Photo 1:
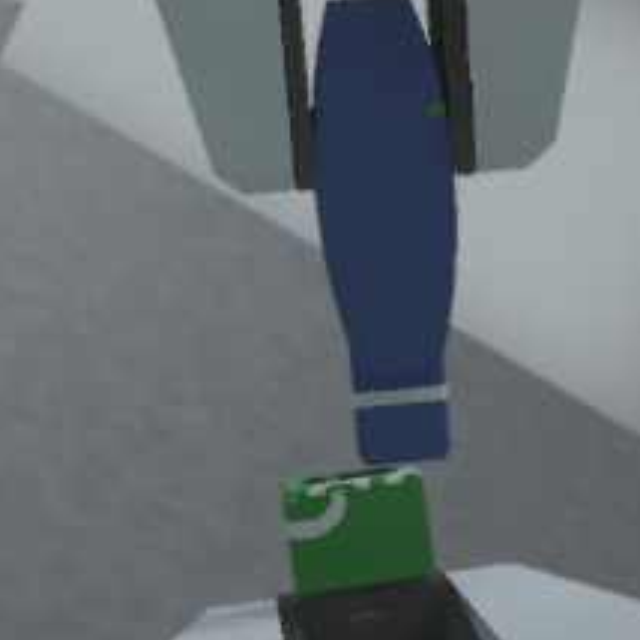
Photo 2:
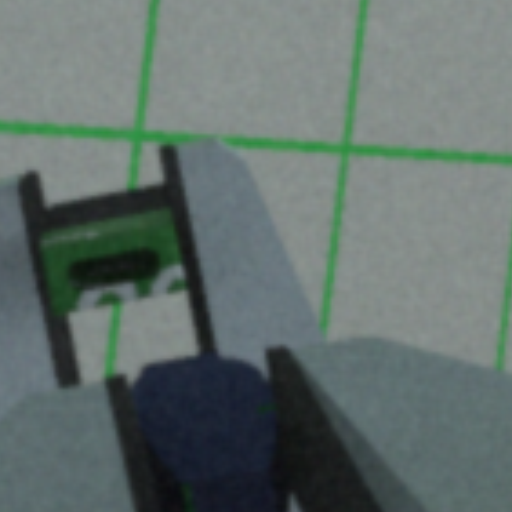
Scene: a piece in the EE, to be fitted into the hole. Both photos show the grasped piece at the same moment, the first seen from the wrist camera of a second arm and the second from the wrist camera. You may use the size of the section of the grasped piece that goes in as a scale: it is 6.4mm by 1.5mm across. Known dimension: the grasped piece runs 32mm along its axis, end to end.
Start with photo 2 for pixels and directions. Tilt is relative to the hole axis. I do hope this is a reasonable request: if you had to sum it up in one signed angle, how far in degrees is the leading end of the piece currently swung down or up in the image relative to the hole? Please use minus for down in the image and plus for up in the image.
+2°
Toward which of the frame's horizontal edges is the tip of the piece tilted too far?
Toward the top edge
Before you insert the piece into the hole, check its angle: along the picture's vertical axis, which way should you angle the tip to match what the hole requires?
Down
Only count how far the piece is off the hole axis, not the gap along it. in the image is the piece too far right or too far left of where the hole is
too far right
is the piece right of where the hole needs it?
yes
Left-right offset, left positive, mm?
-5.0 mm
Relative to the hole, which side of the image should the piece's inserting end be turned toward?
Right
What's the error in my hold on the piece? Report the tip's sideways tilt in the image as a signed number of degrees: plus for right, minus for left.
-3°
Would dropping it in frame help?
No
